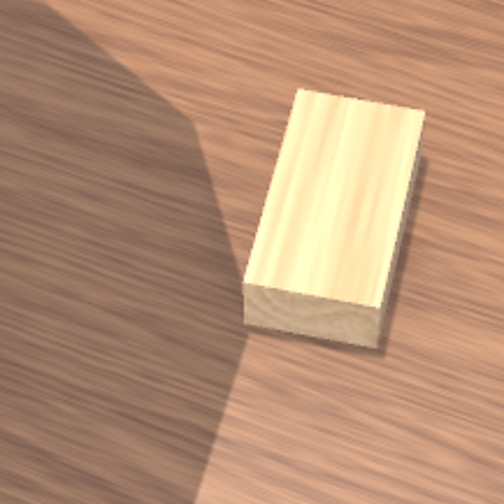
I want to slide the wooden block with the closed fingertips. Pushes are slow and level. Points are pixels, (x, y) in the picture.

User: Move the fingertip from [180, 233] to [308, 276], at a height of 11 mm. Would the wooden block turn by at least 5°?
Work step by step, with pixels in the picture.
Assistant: In the picture, it goes mostly right.
The center of mass is at [336, 215]. Projected to the push's height, it's at [336, 205].
The push's line passes below the center of mass.
Pushing right, below the center of mass, turns it counterclockwise.
Answer: Yes
